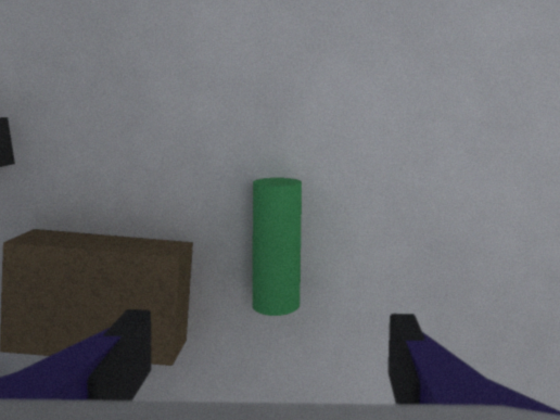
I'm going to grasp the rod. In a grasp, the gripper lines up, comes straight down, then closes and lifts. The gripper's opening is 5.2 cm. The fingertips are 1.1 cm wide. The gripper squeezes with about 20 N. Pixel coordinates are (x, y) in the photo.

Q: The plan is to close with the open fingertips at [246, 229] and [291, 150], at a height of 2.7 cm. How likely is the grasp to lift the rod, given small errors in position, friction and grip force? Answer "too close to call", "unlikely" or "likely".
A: unlikely
